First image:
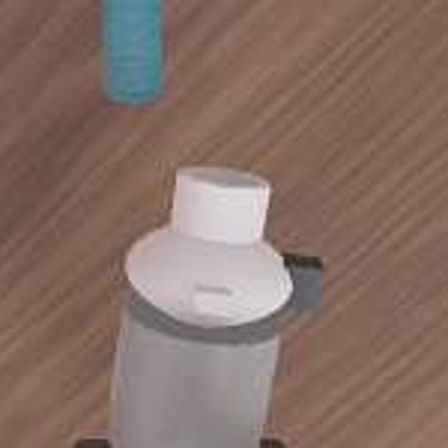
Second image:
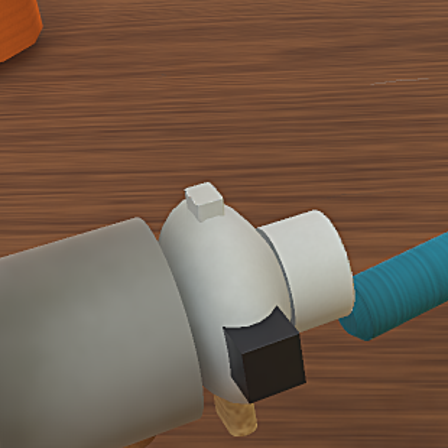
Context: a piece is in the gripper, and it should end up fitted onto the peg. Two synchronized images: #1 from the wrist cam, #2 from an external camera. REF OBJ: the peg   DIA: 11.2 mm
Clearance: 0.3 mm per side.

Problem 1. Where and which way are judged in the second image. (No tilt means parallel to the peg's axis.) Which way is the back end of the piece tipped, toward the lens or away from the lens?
Away from the lens

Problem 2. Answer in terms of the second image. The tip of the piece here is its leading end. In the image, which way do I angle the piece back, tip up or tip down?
Tip up

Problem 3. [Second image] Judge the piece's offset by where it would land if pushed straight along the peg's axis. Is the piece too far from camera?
No
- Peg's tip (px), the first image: (133, 99)
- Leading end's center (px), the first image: (224, 177)
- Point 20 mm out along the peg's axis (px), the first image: (135, 200)
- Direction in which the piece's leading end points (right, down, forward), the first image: [0.14, -0.92, -0.36]
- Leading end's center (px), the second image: (331, 262)
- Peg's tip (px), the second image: (345, 315)
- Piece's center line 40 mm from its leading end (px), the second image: (64, 352)
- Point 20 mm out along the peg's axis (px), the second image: (242, 365)
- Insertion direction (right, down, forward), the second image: [0.80, -0.32, 0.51]
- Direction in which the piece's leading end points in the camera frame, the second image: [0.87, -0.25, 0.41]
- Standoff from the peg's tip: 0.010 m
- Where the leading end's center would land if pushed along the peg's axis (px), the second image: (385, 237)
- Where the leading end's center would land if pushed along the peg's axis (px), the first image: (225, 119)
